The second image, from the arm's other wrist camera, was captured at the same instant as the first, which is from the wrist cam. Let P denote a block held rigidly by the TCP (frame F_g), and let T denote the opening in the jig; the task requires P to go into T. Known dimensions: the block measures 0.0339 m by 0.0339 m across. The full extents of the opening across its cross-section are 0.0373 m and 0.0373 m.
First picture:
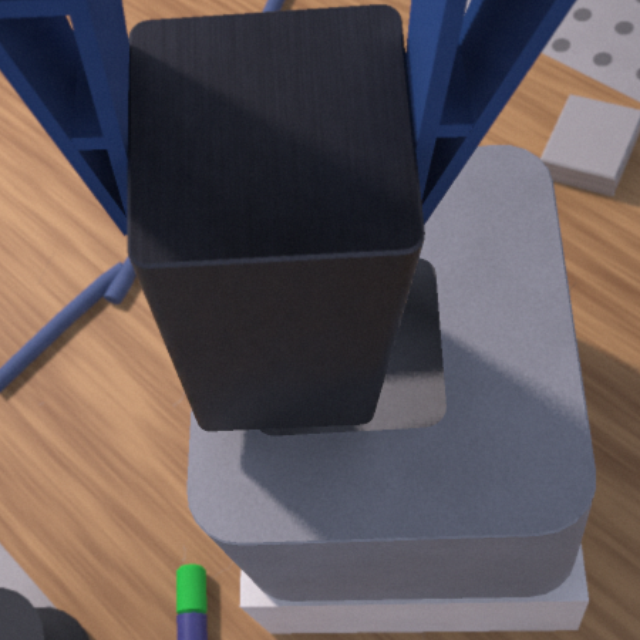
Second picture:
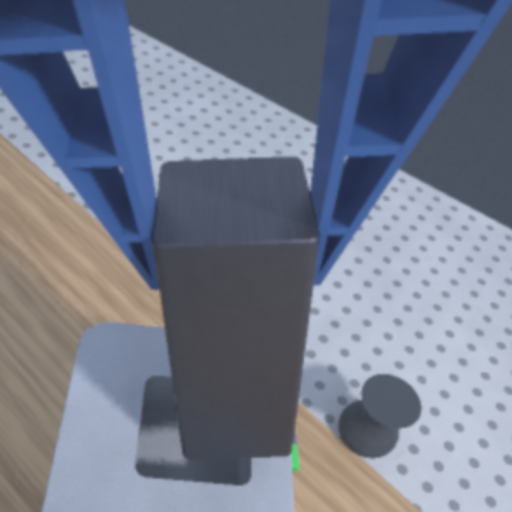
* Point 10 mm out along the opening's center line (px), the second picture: [199, 413]
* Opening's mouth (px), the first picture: [346, 344]
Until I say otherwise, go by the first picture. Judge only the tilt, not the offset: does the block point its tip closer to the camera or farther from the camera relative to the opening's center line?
Farther
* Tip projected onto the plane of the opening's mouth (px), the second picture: [231, 423]
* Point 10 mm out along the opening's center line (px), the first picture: [339, 322]
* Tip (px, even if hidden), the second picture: [235, 413]
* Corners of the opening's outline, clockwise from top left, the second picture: [146, 374], [251, 385], [251, 486], [133, 476]
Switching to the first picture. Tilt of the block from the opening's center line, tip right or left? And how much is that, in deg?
7° left
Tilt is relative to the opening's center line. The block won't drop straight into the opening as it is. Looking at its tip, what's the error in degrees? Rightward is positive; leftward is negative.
-7°
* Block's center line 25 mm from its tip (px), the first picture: [279, 298]
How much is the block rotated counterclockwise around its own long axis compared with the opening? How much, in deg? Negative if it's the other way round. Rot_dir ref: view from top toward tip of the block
2
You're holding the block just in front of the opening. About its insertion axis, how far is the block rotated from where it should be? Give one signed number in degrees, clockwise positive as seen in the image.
-2°
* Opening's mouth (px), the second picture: [196, 427]
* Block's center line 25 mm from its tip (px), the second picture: [234, 362]
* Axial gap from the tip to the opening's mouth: 7.7 mm
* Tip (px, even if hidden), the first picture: [281, 344]
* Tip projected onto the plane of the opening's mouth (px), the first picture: [288, 360]
